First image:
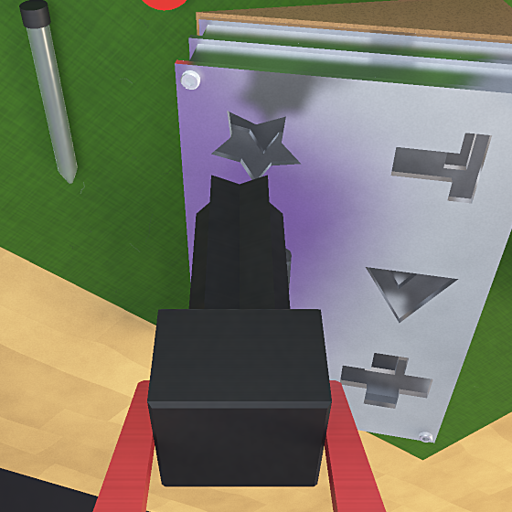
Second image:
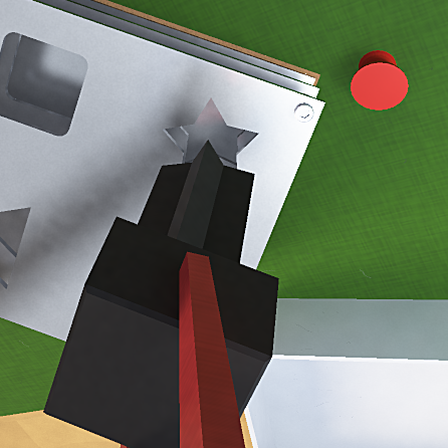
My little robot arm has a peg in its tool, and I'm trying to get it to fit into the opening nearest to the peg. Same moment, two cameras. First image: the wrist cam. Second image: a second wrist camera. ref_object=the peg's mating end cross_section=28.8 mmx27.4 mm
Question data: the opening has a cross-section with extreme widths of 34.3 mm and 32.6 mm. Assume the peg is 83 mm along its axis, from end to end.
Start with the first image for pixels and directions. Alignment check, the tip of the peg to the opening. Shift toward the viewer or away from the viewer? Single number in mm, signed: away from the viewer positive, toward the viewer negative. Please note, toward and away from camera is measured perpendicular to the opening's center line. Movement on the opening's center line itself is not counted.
1
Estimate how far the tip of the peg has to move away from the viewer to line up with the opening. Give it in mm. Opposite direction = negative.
1
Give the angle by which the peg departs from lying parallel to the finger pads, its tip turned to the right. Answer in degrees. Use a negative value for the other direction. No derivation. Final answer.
0
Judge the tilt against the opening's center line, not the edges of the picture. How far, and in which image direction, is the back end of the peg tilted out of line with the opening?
11° to the right
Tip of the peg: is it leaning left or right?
Left.
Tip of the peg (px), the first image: (239, 202)
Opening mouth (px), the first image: (255, 146)
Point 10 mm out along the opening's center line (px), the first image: (251, 163)
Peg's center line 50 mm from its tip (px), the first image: (239, 329)
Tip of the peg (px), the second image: (207, 181)
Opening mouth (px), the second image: (209, 146)
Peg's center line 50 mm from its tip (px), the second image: (178, 286)
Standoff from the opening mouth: 33 mm
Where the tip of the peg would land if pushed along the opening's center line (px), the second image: (213, 147)
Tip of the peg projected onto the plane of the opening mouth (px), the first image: (255, 144)
